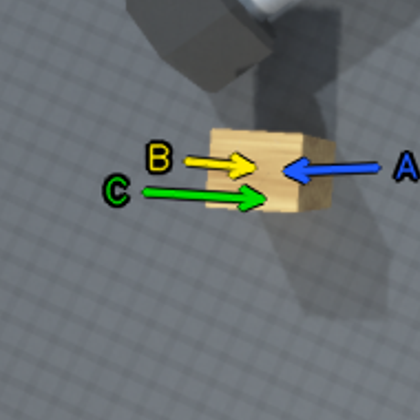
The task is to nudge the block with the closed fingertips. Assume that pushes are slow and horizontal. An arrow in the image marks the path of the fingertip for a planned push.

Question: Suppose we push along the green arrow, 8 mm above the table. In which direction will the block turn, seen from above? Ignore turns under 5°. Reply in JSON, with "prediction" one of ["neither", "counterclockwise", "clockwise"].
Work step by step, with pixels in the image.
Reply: The push goes from (146, 192) to (260, 199).
In the image, it goes mostly right.
The center of mass is at (276, 171). Projected to the push's height, it's at (288, 172).
The push's line passes below the center of mass.
Pushing right, below the center of mass, turns it counterclockwise.
Answer: {"prediction": "counterclockwise"}
